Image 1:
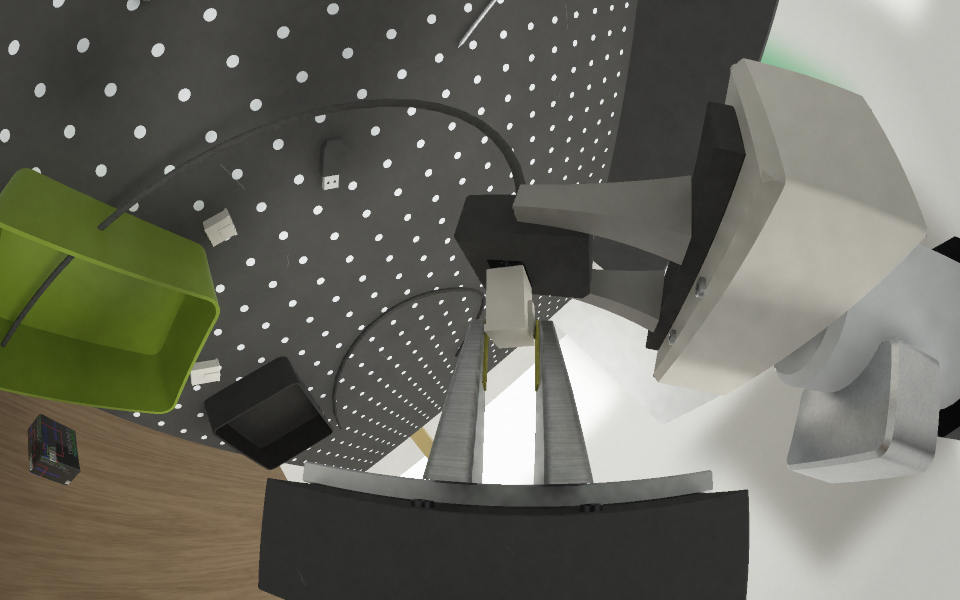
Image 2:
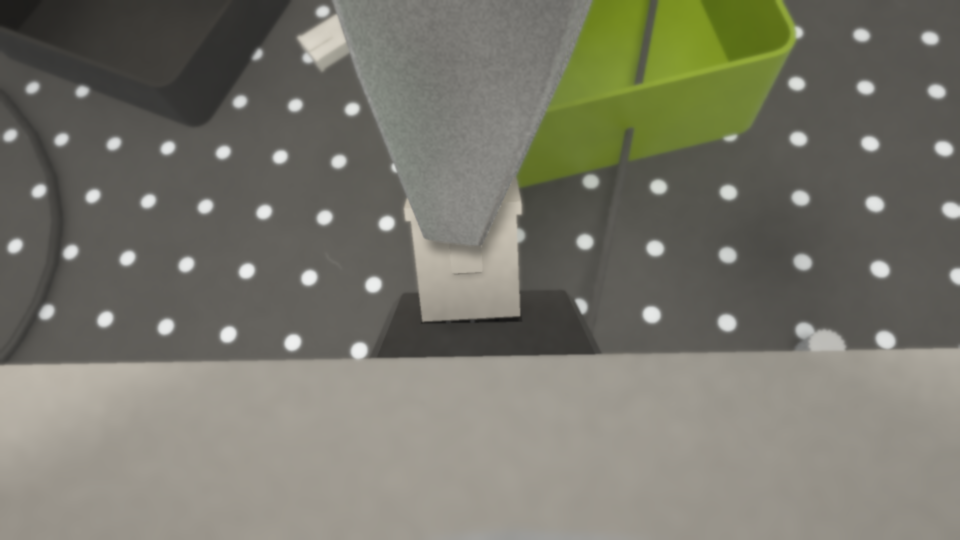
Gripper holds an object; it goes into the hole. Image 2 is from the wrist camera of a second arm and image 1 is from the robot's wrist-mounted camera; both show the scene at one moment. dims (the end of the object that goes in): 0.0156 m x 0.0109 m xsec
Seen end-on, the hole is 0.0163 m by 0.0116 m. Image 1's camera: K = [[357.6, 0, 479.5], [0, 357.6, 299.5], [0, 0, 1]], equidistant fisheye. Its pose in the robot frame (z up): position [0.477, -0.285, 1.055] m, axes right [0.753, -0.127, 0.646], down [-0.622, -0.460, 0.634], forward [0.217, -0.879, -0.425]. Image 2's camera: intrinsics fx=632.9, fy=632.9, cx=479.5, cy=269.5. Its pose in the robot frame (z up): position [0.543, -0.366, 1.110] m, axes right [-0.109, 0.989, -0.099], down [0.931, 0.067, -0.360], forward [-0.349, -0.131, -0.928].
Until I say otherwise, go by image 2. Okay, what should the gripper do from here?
Tilt the object's rear end 3° right and 12° away from the camera, pivoting on its leading end. Then push it straight in.
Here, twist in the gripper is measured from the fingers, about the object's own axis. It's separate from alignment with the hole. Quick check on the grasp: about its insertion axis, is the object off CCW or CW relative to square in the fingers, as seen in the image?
CCW
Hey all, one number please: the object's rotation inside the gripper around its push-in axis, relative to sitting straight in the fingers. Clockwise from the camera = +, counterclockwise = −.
-12°
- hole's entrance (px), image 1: [510, 274]
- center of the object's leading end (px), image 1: [510, 278]
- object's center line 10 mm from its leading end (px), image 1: [510, 308]
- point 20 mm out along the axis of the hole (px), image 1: [497, 333]
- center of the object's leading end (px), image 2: [471, 303]
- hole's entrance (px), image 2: [472, 311]
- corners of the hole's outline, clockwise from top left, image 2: [426, 301], [518, 300], [522, 321], [420, 323]
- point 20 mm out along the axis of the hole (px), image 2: [469, 192]
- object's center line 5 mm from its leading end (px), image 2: [469, 276]
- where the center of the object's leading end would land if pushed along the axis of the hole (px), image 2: [471, 311]
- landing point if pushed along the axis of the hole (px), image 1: [511, 274]
